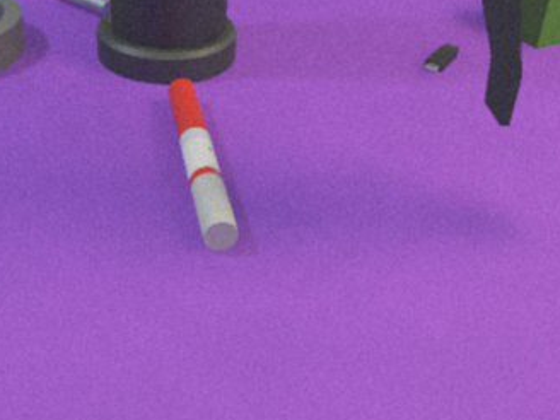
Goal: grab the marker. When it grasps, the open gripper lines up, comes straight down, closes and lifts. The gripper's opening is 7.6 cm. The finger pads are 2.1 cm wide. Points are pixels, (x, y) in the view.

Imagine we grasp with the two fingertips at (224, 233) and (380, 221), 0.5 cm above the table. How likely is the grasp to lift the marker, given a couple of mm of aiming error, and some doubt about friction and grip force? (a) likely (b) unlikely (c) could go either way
b
